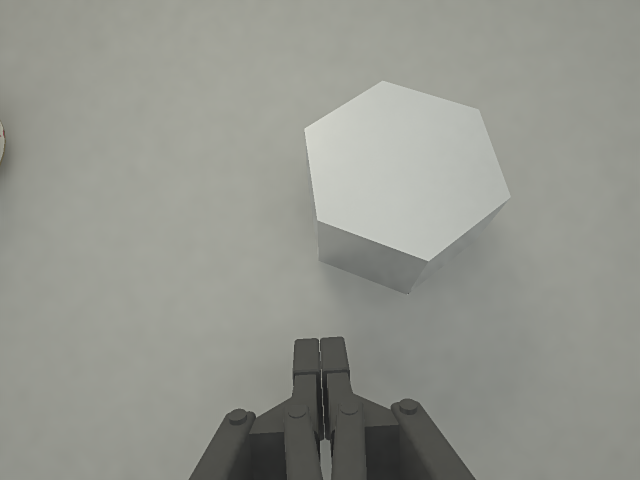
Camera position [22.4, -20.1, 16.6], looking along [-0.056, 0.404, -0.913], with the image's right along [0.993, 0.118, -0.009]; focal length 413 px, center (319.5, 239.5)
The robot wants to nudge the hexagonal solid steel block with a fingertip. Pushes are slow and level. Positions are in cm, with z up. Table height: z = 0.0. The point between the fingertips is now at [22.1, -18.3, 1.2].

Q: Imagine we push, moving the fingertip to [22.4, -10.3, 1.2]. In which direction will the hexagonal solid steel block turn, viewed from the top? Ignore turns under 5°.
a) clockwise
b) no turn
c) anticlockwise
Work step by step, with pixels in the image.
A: The push goes from [321, 370] to [349, 180].
In the image, it goes mostly up.
The center of mass is at [395, 188]. Projected to the push's height, it's at [392, 197].
The push's line passes left of the center of mass.
Pushing up, left of the center of mass, turns it clockwise.
Answer: a

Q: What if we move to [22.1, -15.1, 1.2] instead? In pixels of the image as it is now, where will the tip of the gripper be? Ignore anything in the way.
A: [330, 283]

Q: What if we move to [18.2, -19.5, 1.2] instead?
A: [208, 389]

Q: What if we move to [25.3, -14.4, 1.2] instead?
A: [413, 275]
